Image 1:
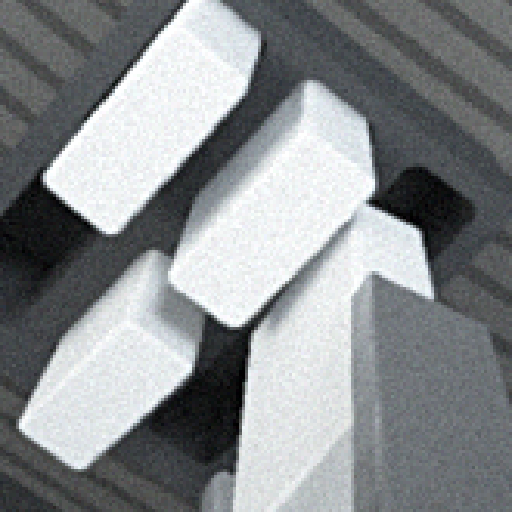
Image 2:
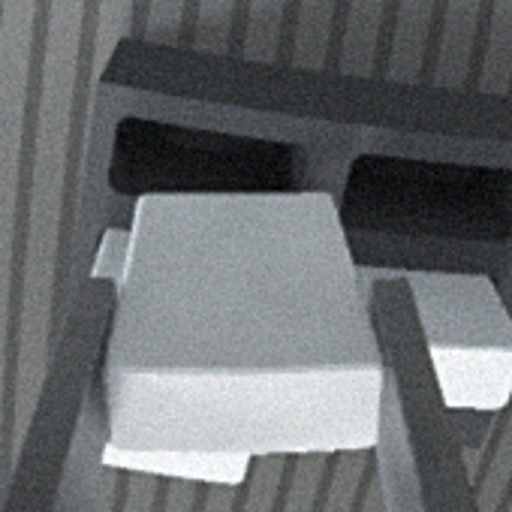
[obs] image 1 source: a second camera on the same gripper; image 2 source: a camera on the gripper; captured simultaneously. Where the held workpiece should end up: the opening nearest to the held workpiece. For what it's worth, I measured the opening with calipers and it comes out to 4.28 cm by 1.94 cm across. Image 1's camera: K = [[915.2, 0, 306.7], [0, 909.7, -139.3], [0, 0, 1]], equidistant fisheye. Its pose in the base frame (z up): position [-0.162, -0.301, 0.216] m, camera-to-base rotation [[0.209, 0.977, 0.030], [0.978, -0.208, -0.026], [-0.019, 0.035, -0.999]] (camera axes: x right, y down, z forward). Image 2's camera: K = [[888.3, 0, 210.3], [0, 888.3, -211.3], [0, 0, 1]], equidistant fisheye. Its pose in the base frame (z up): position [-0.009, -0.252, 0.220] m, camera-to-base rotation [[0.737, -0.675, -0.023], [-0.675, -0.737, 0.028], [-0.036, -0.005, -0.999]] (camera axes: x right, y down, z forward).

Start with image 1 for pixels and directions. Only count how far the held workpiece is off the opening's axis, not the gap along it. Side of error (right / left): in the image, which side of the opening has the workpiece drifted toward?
Left
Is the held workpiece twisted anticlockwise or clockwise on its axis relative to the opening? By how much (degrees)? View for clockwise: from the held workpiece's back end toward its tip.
10 degrees anticlockwise
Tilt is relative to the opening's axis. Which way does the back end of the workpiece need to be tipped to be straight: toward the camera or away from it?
The back end needs to be tipped toward the camera.
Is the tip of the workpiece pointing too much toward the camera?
Yes
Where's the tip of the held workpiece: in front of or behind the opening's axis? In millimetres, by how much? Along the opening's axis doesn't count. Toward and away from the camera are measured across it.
0.6 mm behind
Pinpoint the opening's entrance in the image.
(382,254)
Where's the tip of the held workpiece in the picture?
(334,288)
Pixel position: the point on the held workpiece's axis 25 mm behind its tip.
(336,358)
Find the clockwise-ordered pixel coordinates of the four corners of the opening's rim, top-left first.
(415,158), (482,210), (350,340), (283,293)
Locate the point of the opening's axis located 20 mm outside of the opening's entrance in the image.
(387,298)
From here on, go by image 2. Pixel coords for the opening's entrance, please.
(207,170)
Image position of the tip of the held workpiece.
(235,229)
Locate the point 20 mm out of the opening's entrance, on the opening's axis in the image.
(203,210)
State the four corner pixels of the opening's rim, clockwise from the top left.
(117,113), (311,146), (293,222), (105,190)
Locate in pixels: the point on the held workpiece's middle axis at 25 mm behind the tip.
(238,286)
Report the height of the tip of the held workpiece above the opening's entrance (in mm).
12.9
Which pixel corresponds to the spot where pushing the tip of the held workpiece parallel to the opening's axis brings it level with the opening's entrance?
(235,202)
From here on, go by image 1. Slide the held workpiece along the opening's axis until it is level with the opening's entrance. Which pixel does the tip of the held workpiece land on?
(334,260)
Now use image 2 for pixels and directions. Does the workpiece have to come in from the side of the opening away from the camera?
Yes
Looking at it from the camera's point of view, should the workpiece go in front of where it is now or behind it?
front
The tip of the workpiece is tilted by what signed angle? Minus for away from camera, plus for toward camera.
-2°
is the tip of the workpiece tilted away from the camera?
yes
